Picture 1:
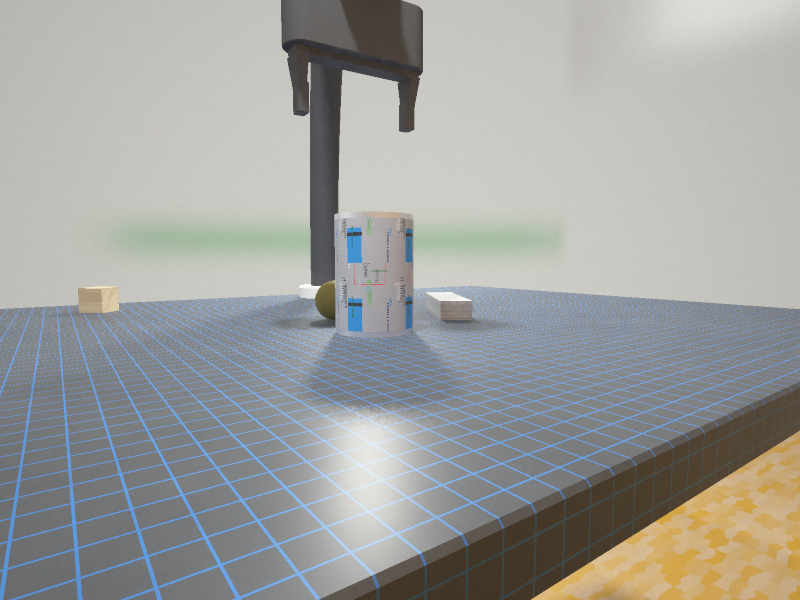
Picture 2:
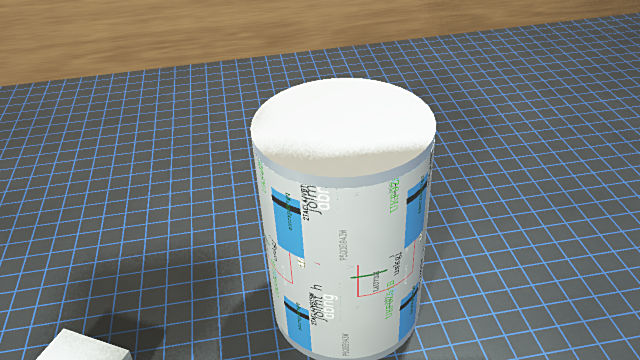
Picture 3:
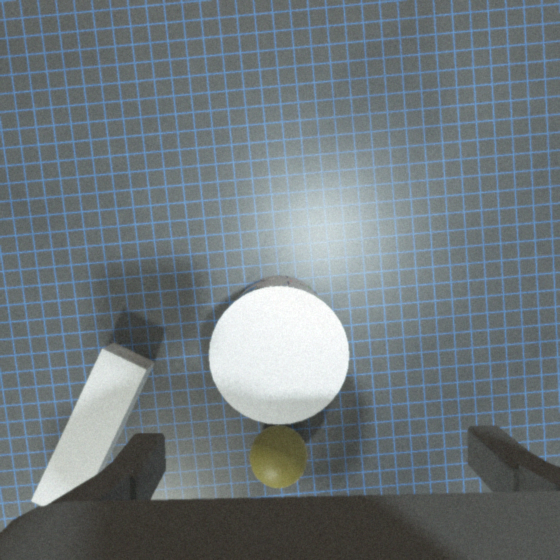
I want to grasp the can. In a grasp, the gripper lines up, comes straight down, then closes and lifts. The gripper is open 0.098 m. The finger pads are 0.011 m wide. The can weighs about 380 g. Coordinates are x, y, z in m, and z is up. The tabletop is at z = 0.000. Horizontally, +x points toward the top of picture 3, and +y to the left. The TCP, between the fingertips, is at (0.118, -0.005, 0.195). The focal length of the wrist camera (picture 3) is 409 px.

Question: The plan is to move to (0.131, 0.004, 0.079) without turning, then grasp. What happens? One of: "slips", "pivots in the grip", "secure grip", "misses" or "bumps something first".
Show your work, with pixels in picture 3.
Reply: Open fingertips: (203, 338) and (364, 334)
Their height above the table: 0.079 m
Way in: clear.
The fingers overlap it by 0.031 m from their tips.
Width at the pads: 0.073 m
Once gripped, the pads press on it head-on.
Weight: about 380 g
Center of mass: (279, 335), 0.004 m horizontally from the middle of where it's gripped
The pads can hold that.
Answer: secure grip

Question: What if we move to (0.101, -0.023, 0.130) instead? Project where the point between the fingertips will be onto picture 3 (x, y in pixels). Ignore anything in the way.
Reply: (341, 420)

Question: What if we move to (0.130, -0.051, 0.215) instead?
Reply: (489, 442)

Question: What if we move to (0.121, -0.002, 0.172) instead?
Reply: (303, 414)

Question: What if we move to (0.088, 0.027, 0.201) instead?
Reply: (215, 550)

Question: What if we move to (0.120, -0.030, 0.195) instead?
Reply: (392, 445)

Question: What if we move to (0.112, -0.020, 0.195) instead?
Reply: (360, 469)
